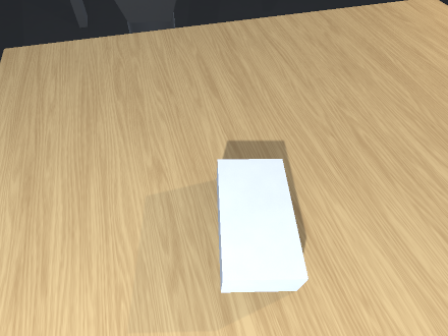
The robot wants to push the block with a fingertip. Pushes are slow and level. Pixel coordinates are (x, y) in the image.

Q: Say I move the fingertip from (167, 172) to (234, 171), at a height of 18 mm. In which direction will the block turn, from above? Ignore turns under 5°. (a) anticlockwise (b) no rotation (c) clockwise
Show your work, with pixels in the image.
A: In the image, it goes mostly right.
The center of mass is at (254, 220).
The push's line passes above the center of mass.
Pushing right, above the center of mass, turns it clockwise.
Answer: c
